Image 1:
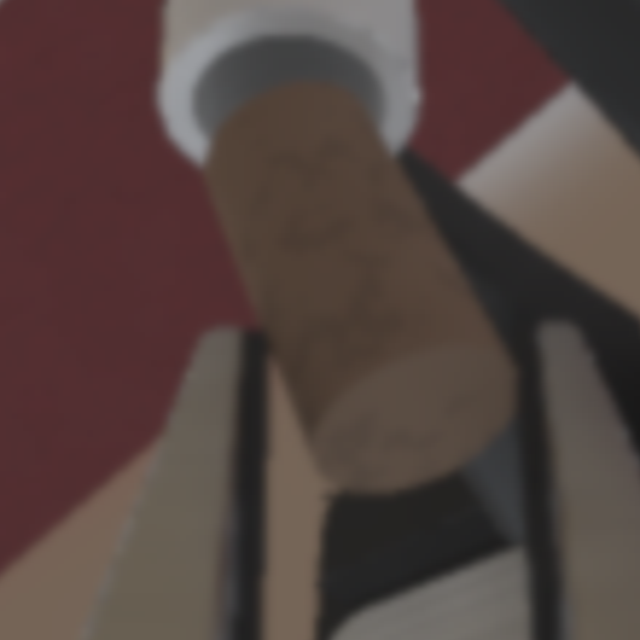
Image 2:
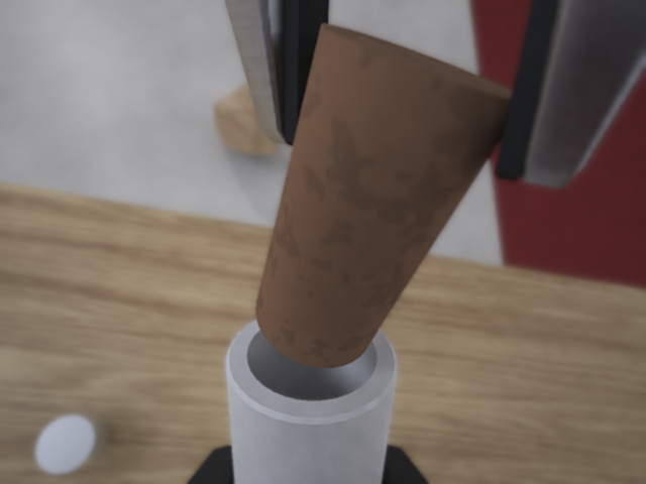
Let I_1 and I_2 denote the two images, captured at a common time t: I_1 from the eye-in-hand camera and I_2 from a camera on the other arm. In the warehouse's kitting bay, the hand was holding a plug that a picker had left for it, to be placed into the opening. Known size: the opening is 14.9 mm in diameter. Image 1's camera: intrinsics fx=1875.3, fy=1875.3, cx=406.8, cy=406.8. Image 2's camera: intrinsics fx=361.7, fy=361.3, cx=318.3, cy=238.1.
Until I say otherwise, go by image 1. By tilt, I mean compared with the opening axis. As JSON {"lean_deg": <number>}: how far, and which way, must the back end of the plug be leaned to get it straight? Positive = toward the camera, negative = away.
{"lean_deg": -2}
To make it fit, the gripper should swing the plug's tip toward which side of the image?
Right
